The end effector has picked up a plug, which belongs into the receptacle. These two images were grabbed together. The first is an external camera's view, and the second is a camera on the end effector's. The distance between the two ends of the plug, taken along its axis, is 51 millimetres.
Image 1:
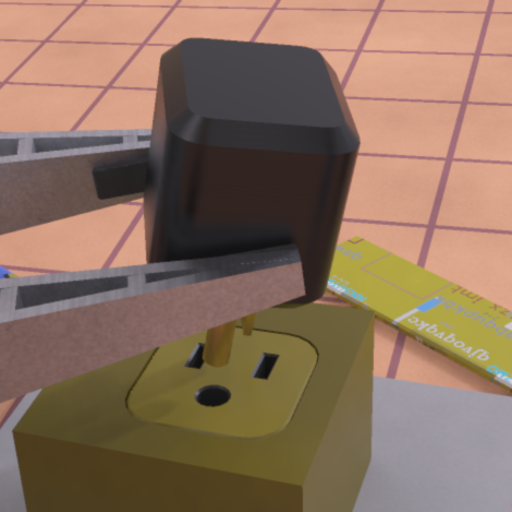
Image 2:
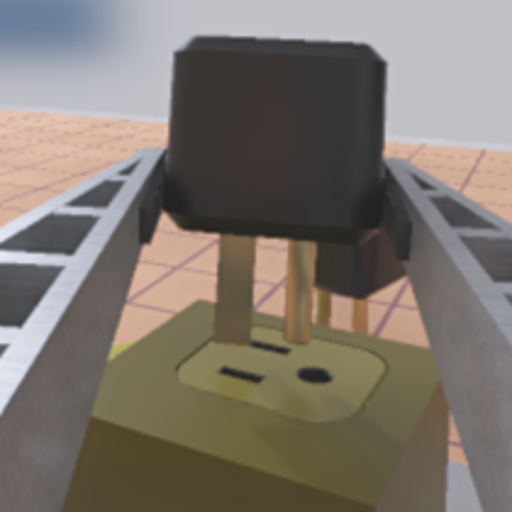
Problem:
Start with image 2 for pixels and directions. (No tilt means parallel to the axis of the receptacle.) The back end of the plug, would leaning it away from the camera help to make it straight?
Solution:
No
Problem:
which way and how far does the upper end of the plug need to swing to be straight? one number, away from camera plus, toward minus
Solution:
-11°
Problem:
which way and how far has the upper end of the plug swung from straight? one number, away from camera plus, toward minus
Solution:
+11°
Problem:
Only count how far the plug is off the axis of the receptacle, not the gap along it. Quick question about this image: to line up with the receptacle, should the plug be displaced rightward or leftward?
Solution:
It should be displaced rightward.
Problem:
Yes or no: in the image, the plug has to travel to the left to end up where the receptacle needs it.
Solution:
No
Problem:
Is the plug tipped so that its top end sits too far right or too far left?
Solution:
right
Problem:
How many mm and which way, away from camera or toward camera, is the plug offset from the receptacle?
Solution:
1.3 mm toward the camera.
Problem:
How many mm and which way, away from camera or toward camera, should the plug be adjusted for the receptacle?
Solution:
1.3 mm away from the camera.
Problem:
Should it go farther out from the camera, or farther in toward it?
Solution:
Farther out from the camera, 1.3 mm.
